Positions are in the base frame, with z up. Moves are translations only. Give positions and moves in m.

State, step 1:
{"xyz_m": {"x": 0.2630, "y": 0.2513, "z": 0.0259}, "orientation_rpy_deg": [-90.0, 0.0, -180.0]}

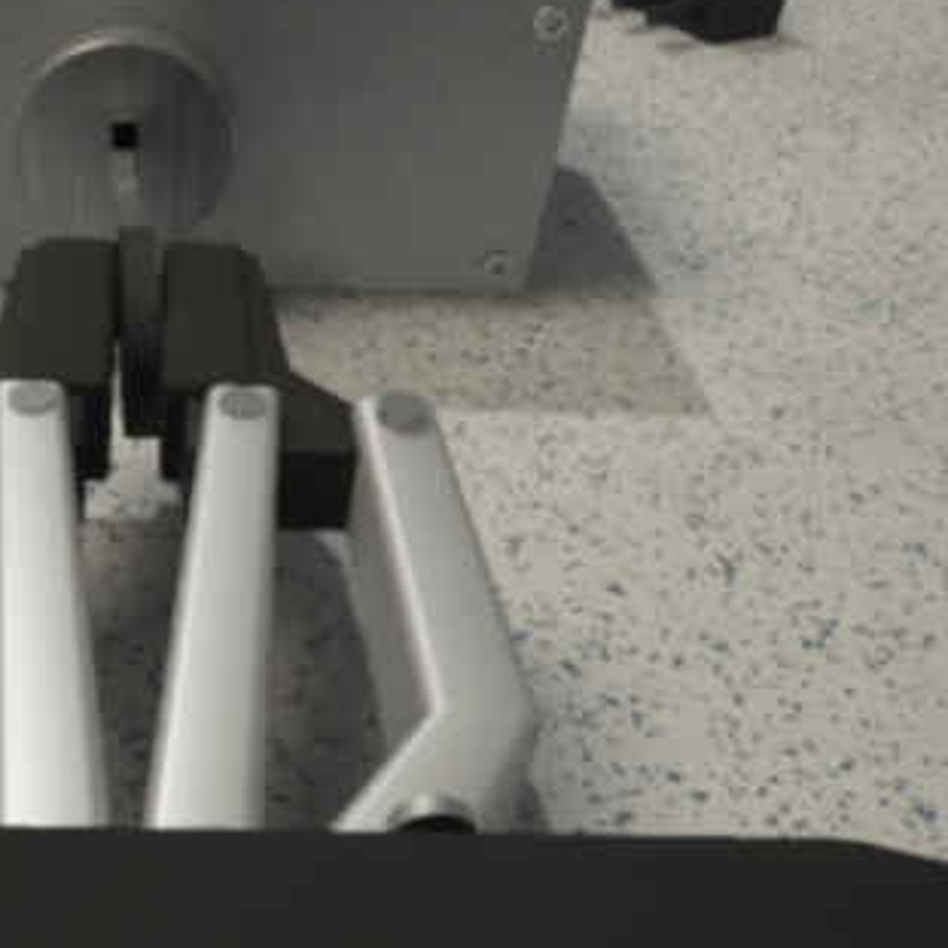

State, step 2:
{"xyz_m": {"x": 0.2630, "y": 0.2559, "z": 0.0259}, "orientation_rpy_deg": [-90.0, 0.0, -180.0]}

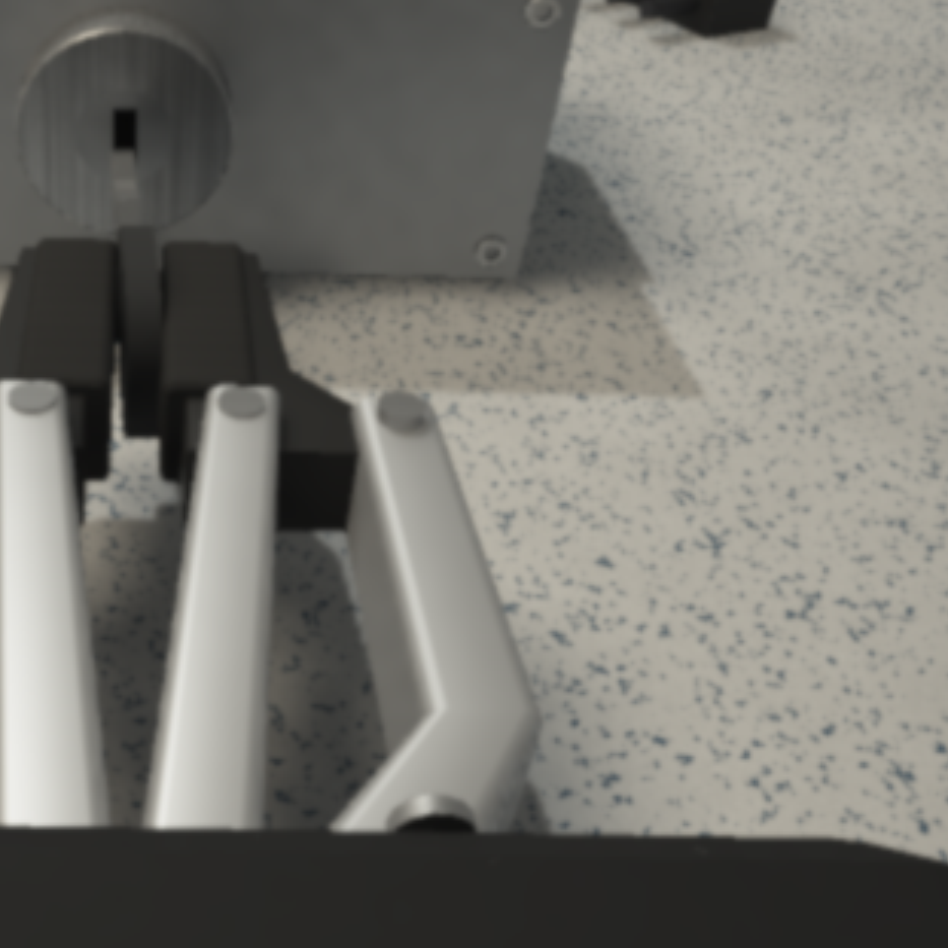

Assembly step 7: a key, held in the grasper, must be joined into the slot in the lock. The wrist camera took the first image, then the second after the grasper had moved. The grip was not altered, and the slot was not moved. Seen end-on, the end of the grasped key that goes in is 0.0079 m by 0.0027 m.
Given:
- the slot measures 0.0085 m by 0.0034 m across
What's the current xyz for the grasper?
{"x": 0.2630, "y": 0.2559, "z": 0.0259}
